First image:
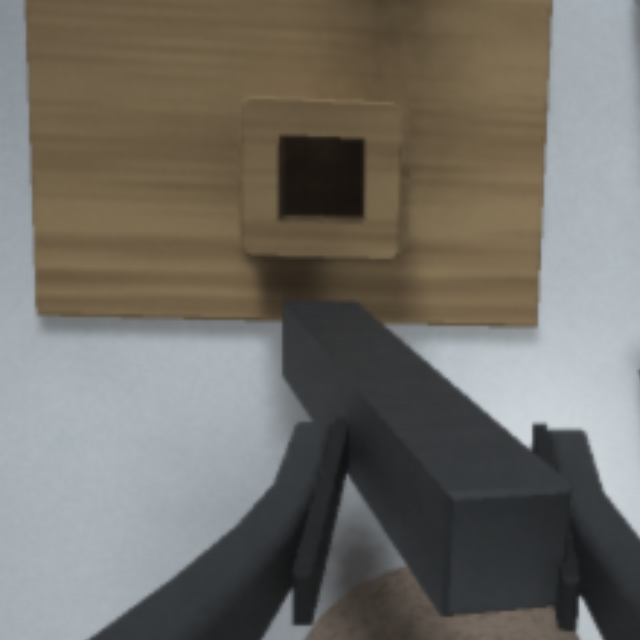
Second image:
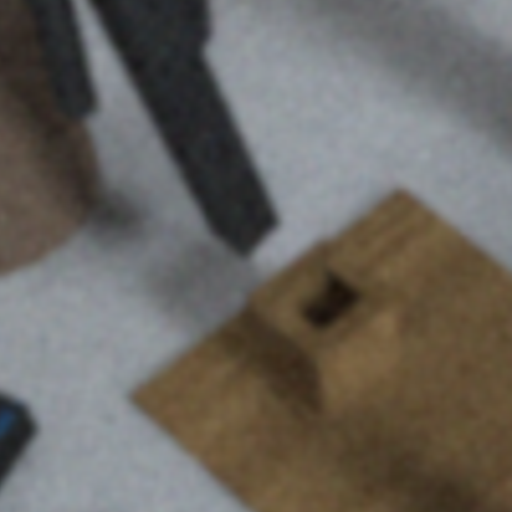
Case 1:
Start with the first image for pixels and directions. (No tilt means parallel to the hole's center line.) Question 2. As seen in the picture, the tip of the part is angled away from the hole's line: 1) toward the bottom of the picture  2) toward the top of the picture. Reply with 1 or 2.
2
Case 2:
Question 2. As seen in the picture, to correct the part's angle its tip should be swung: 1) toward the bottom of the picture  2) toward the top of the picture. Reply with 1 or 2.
1
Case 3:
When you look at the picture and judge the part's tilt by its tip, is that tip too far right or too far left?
The tip is too far left.
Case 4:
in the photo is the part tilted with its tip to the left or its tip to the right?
left
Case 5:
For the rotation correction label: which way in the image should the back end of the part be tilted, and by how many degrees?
Left, 11.3°
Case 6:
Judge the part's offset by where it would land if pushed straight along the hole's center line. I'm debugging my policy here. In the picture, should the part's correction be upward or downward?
Upward
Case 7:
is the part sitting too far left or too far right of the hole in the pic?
too far left
